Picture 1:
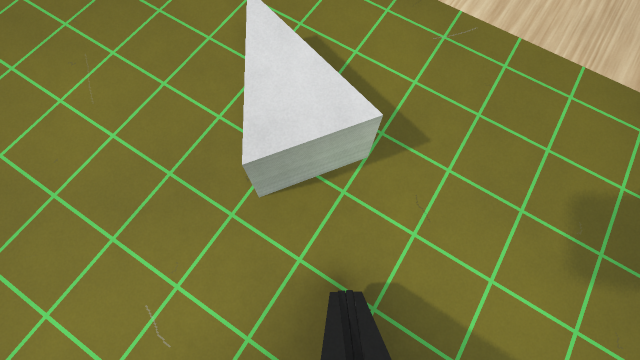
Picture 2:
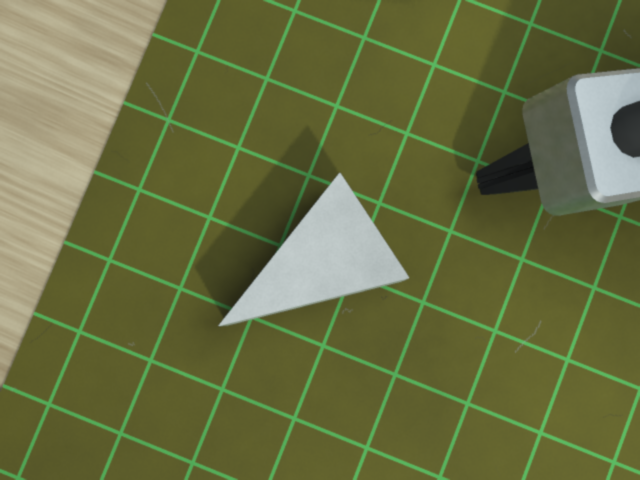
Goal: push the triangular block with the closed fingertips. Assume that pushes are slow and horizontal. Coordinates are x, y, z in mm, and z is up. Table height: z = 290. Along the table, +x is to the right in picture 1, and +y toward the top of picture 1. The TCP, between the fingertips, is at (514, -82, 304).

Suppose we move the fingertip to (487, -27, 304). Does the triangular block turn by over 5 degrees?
Yes

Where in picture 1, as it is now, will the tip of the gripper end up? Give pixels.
(271, 150)
